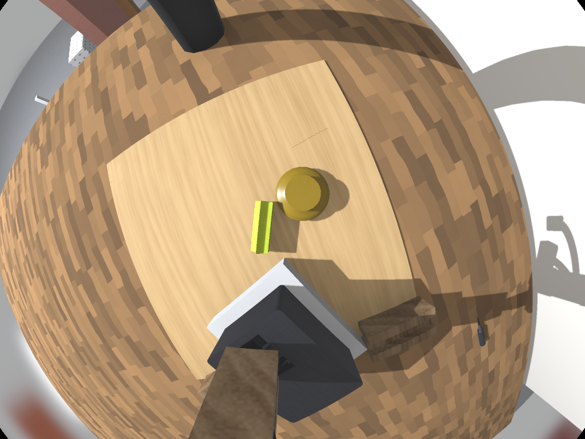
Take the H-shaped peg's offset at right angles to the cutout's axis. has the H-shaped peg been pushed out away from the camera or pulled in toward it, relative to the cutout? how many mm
pulled in toward the camera, 4 mm
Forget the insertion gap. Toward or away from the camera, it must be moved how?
Away from the camera
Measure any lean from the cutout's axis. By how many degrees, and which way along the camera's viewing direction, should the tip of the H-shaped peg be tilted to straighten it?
3° away from the camera
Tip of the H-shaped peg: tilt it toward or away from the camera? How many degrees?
Away, 3°
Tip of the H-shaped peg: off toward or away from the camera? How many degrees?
Toward, 3°
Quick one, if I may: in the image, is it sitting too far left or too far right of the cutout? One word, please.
left
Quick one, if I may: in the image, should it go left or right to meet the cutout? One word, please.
right
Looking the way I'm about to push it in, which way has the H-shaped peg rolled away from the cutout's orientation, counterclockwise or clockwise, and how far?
Clockwise, 43°.
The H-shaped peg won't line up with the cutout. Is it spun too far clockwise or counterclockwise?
It's spun 43° too far clockwise.
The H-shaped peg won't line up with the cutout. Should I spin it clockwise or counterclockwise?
Spin it 43° counterclockwise.
